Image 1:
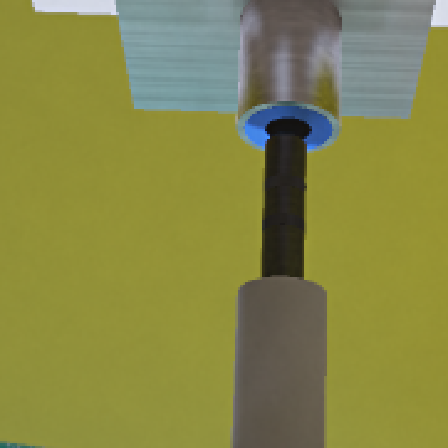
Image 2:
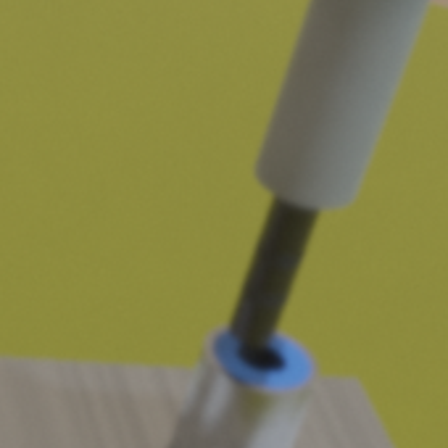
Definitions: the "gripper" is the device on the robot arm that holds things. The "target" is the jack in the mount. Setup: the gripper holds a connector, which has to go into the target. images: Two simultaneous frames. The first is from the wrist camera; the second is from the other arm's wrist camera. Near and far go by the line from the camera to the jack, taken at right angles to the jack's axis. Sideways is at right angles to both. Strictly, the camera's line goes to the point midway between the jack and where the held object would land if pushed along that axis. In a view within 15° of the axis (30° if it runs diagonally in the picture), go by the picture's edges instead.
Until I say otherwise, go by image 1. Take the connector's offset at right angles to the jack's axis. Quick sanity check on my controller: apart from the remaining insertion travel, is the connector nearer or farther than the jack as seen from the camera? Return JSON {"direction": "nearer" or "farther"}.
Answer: {"direction": "nearer"}
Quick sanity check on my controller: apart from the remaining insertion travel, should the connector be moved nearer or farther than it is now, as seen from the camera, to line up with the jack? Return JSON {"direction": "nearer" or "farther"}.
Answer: {"direction": "farther"}
